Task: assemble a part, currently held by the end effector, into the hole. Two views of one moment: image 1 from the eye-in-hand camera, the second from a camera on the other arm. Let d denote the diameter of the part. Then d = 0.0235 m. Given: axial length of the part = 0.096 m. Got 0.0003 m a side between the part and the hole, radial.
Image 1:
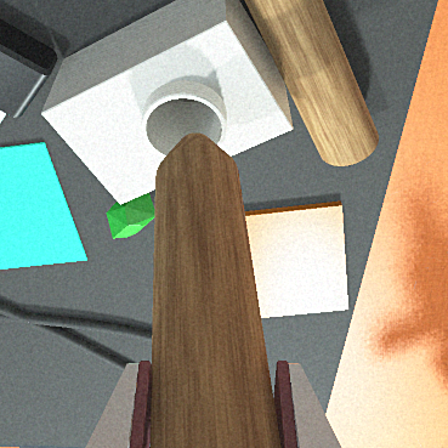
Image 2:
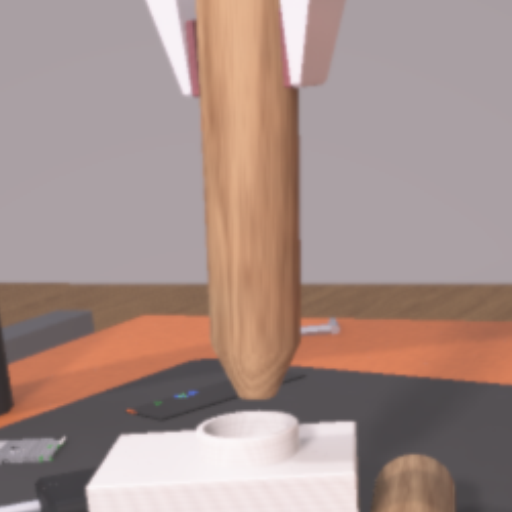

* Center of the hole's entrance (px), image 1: (183, 129)
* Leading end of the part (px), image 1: (195, 145)
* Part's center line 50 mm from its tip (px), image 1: (204, 282)
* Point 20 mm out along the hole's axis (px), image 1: (180, 172)
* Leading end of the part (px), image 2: (257, 394)
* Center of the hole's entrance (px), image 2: (247, 424)
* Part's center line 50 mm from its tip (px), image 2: (252, 196)
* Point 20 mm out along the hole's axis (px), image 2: (240, 350)
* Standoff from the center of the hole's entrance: 9 mm
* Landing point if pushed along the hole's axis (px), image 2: (259, 425)
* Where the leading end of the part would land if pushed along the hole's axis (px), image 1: (195, 128)
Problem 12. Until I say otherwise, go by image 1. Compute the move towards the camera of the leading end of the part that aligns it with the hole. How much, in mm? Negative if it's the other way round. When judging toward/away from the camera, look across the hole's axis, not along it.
-1
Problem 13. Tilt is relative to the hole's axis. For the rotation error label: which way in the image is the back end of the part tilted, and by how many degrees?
Right, 4°
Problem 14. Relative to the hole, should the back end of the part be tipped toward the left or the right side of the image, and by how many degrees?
Toward the left side, 4 degrees
